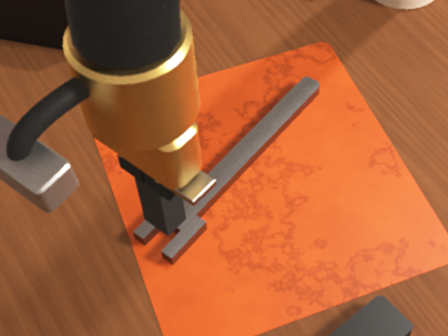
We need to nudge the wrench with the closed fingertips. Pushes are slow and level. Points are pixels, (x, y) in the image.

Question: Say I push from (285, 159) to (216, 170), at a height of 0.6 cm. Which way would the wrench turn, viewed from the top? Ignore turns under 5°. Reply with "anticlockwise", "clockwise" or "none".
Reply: none
